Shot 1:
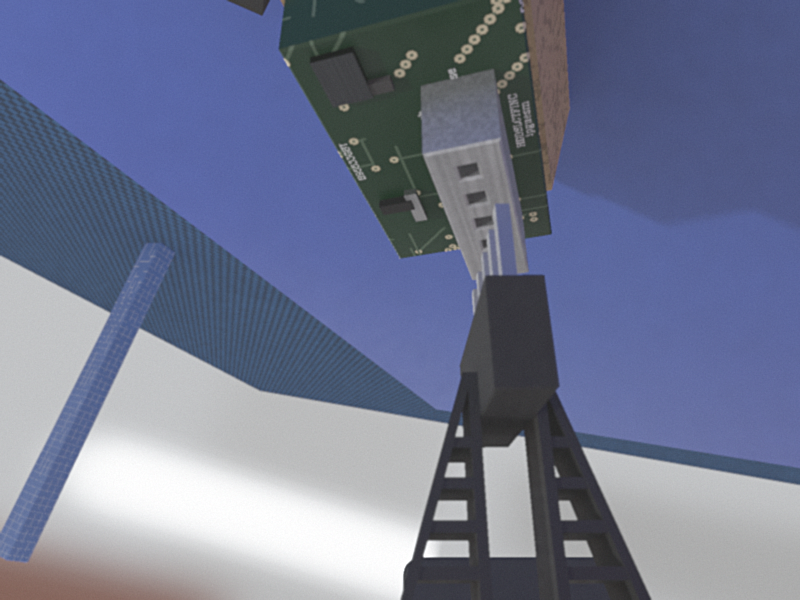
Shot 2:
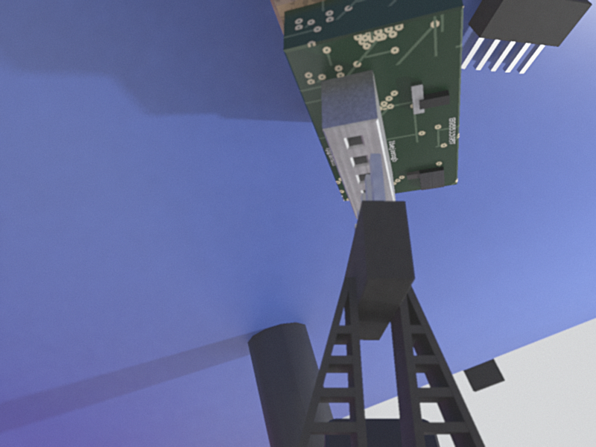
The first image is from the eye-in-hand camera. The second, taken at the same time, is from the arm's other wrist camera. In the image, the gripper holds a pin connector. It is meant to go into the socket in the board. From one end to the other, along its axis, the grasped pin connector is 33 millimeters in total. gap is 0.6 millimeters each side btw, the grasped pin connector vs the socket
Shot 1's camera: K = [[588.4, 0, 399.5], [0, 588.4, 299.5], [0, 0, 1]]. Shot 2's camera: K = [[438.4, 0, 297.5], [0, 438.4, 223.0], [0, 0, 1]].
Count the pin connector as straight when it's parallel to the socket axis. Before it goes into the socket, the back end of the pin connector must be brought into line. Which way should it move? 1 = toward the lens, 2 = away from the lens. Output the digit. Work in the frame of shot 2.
2

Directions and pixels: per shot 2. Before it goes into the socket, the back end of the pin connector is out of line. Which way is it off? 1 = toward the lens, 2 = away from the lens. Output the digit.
1

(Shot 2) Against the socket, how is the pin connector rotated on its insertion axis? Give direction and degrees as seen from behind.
Clockwise 17°

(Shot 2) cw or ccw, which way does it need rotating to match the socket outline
ccw

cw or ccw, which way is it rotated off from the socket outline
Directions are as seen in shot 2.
cw

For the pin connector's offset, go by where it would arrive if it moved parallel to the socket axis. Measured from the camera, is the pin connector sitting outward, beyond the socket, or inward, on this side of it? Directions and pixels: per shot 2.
Inward

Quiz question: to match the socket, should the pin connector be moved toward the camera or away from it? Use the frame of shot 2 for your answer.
Away from it

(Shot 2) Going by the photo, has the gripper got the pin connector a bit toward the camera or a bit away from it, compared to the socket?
A bit toward the camera, 1.4 mm.
